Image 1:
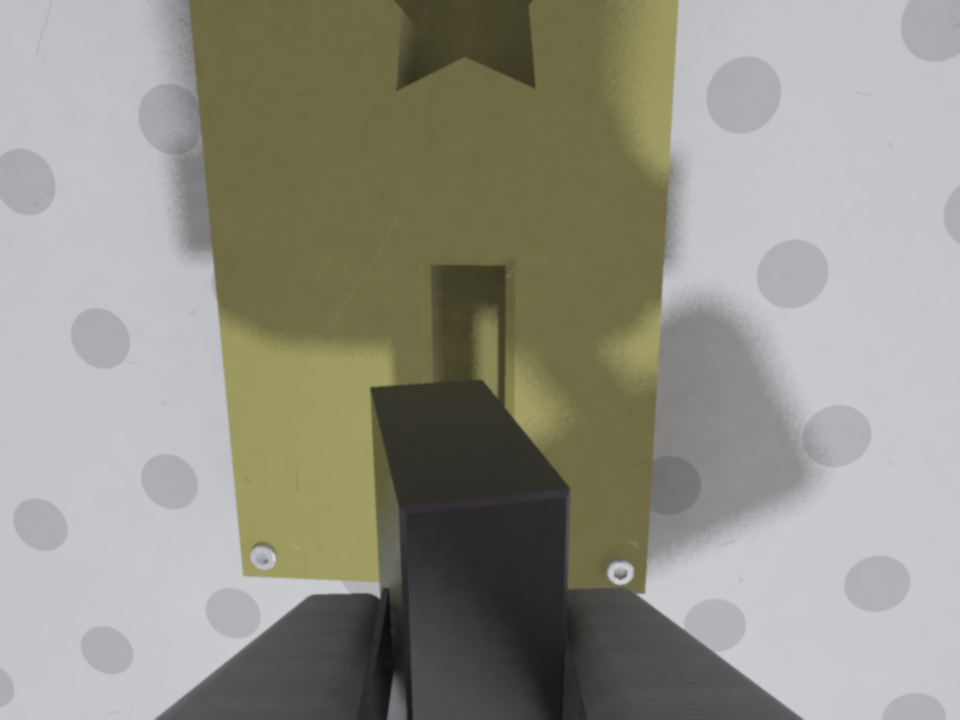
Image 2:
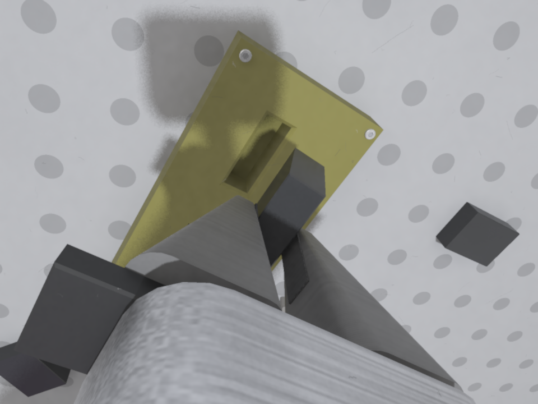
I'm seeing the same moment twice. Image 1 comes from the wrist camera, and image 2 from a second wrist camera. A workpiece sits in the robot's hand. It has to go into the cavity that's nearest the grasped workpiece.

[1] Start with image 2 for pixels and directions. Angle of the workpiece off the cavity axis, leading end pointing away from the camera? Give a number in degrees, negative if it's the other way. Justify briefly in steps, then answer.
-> Leading end at (279, 199)
30 mm back along its center line: (270, 233)
If it were straight, that would be at (292, 246)
The difference has a component of 16.0 px nearer to the camera
At about 2.35 px/mm, that's 16.0 / 2.35 = 6.8 mm
Its rear end leans asin(6.8 / 30) = 13° that way, so its leading end points further from the camera
Final answer: 13
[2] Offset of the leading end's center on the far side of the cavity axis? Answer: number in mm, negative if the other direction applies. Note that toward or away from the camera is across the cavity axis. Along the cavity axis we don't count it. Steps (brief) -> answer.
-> Image 2: leading end at (279, 199), cavity at (257, 157)
Image 1: leading end at (430, 545), cavity at (468, 378)
Let g be the gap along the axis, d the offset away from image 2's camera, and s the offset to the right in image 2
s ≈ 4.8 mm
In image 2 it looks 18.5 mm out along the axis: 0.44 g + 0.9 d - 0.02 s = 18.5
In image 1 it looks 21.4 mm out along the axis: 0.28 g - 0.37 d + 0.89 s = 21.4
Solving: g = 53.8 mm, d = -5.6 mm
Final answer: -5.6
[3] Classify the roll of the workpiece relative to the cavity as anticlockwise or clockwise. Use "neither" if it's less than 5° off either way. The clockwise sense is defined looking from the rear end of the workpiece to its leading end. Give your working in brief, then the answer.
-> Across its leading end, its midline runs from (266, 191) to (292, 208)
Matched to the cavity, that would run from (266, 191) to (292, 208)
So it's rolled about 0°
Final answer: neither
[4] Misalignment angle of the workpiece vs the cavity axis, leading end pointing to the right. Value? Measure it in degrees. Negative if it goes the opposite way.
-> 11
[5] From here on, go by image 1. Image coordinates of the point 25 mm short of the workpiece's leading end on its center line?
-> (470, 677)
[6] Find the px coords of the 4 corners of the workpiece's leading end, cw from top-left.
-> (373, 389), (477, 382), (479, 679), (387, 693)
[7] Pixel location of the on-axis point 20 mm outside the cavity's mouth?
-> (455, 408)
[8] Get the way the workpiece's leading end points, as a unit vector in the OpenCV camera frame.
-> [-0.22, -0.25, 0.94]
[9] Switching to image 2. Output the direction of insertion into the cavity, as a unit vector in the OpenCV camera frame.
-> [-0.13, -0.53, 0.84]
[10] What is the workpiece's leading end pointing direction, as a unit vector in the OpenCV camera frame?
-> [0.12, -0.37, 0.92]
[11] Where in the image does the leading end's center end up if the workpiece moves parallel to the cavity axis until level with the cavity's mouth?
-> (263, 145)
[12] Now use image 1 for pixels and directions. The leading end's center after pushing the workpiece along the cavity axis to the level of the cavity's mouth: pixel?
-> (472, 414)
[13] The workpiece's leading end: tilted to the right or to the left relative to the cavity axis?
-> Left
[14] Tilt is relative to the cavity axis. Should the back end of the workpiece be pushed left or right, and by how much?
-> Left, 17°
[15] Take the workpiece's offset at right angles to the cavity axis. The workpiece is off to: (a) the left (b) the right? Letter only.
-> b
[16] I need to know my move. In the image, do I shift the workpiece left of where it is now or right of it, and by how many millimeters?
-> Left of it, 3.3 mm
